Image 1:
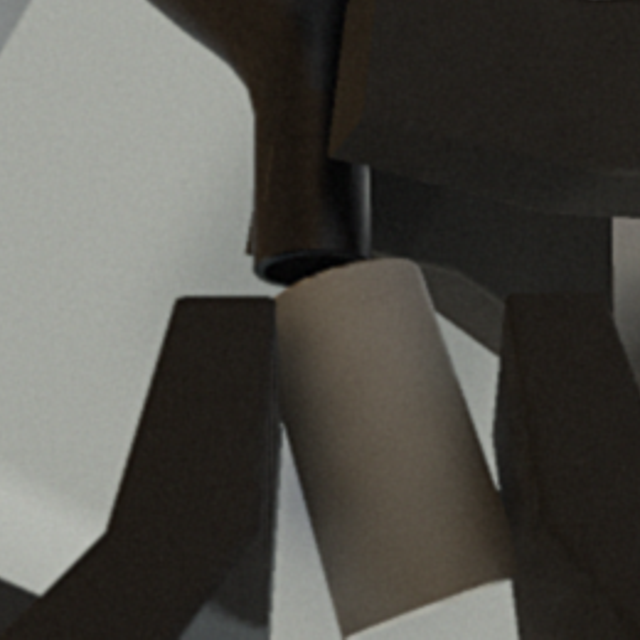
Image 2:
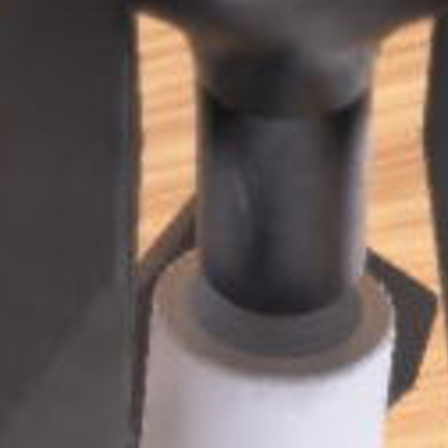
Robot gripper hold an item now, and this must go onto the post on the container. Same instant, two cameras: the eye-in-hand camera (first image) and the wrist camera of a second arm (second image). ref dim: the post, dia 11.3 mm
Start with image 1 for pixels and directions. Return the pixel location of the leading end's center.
(337, 294)
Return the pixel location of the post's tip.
(312, 271)
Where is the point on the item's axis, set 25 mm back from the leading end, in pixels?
(425, 575)
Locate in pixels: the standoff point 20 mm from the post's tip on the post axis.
(316, 498)
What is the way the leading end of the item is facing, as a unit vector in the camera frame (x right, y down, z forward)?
[-0.31, -0.83, 0.46]
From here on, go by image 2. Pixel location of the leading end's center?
(274, 301)
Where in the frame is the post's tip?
(281, 249)
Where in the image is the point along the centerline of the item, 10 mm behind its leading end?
(261, 437)
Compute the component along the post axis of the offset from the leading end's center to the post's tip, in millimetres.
2.2 mm
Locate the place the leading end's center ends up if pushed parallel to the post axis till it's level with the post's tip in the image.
(275, 276)
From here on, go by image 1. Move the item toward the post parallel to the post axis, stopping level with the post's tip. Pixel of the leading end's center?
(337, 271)
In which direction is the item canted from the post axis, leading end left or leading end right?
Left
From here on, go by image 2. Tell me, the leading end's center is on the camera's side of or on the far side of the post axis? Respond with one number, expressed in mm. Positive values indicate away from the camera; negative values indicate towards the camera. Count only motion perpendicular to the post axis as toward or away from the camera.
-2.3
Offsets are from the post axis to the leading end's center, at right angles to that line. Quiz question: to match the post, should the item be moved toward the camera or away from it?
Away from it
